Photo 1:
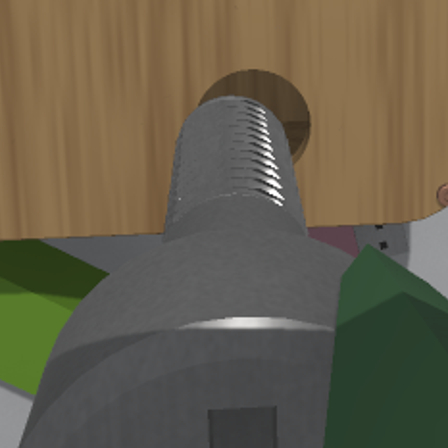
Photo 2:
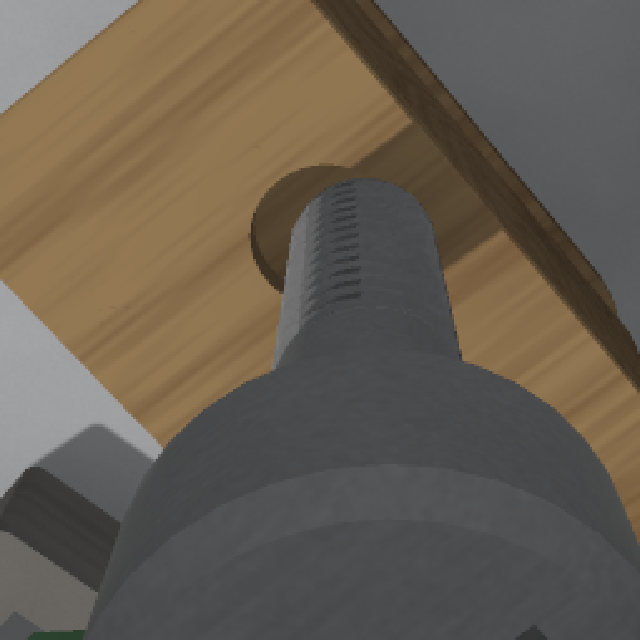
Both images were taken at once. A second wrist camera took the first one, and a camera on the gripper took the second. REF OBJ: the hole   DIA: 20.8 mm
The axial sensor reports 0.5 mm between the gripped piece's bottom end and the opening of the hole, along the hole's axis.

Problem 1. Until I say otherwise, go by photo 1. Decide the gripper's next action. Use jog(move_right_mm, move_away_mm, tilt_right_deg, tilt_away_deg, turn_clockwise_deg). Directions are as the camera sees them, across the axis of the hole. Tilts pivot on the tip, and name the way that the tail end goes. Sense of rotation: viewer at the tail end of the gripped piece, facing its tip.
jog(3.9, -3.2, 0, -2, 0)
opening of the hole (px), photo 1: (252, 126)
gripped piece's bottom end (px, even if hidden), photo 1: (231, 146)
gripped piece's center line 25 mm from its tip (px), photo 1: (233, 210)
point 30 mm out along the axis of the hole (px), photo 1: (258, 193)
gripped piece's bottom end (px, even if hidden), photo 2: (363, 244)
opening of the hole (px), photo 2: (327, 237)
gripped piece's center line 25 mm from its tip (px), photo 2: (366, 328)
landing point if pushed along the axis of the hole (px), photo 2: (363, 243)
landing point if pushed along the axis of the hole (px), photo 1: (231, 145)
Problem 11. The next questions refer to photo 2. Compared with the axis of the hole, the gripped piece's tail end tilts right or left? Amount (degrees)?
1 degree right
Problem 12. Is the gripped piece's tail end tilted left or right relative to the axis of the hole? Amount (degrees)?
1 degree right
